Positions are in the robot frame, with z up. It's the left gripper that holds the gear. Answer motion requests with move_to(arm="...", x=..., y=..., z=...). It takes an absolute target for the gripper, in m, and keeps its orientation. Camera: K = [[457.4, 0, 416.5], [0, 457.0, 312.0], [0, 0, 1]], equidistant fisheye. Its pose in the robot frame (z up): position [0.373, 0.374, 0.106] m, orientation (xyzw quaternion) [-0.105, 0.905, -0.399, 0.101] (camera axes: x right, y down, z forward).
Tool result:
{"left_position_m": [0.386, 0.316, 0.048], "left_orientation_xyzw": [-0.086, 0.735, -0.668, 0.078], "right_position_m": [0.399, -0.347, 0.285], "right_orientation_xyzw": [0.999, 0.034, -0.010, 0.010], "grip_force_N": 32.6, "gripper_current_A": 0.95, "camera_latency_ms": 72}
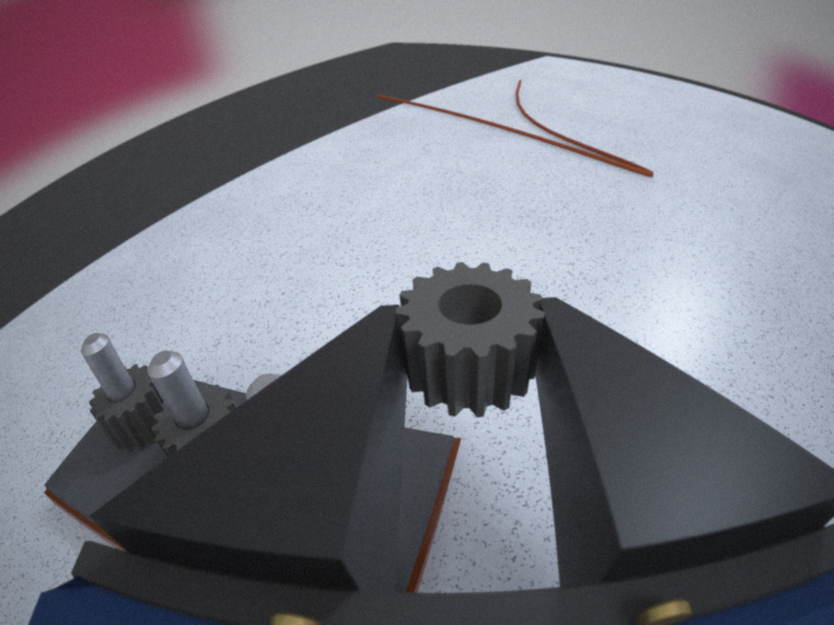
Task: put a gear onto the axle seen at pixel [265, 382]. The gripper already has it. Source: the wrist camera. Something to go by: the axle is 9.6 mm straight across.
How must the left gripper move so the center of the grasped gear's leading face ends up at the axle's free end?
move_to(arm="left", x=0.425, y=0.327, z=0.046)
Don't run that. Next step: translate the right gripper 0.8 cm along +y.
move_to(arm="right", x=0.399, y=-0.339, z=0.285)
